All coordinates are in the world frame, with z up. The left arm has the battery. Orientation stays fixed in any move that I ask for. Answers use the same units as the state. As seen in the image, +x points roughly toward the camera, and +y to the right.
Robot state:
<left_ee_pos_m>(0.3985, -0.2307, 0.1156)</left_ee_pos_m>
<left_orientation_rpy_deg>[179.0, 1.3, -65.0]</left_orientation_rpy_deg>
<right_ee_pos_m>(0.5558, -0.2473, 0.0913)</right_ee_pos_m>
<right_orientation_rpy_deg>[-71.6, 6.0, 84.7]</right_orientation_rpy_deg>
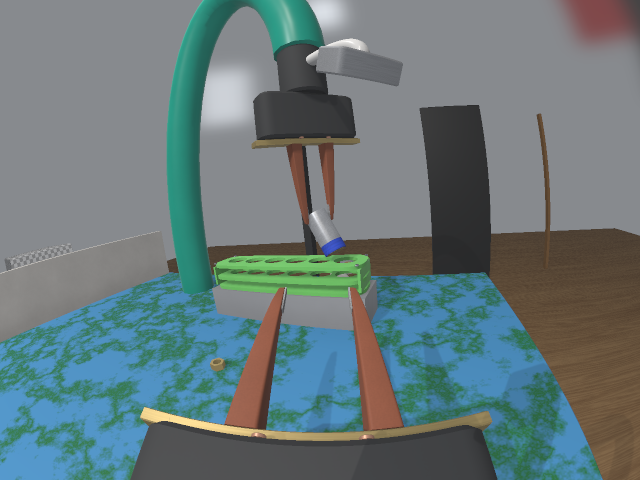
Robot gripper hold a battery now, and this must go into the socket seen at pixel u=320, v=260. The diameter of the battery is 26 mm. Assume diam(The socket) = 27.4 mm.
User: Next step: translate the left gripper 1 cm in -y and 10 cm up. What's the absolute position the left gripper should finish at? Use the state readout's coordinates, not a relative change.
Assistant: (0.3985, -0.2407, 0.2156)
